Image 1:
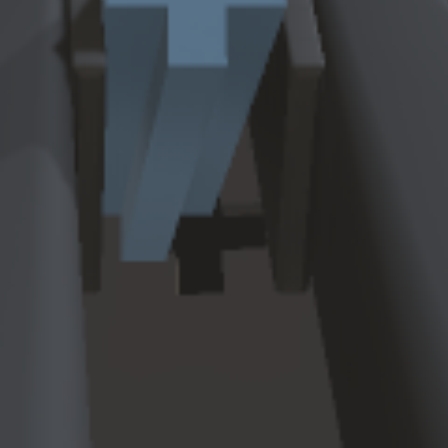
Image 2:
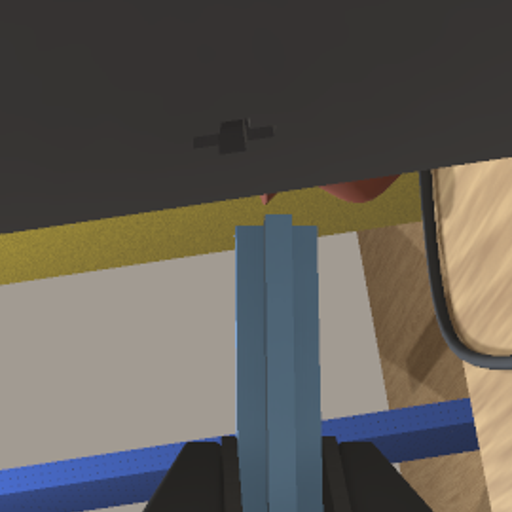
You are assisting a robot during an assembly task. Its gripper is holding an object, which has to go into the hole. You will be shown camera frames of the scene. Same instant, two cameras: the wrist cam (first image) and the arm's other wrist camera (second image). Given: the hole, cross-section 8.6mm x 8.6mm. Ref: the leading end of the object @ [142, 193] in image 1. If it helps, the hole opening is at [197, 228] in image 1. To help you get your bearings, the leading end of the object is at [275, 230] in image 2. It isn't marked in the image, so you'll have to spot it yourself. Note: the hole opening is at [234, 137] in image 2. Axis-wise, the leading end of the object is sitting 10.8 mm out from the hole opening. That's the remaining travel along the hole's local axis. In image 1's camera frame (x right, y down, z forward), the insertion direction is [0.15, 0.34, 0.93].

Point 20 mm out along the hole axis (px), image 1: [169, 133]
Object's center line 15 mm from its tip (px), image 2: [277, 371]
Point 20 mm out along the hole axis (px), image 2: [265, 322]
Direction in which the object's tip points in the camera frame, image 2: [0.00, -0.98, 0.19]
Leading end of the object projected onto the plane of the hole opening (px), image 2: [258, 130]
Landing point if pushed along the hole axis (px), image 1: [158, 241]
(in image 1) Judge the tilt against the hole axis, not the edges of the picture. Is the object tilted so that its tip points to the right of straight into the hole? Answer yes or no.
no
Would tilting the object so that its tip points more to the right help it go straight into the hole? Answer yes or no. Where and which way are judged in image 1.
yes
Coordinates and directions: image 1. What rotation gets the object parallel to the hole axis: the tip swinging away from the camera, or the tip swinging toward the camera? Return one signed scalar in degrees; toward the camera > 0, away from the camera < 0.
5
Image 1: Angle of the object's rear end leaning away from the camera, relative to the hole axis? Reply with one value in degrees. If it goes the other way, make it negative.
-5
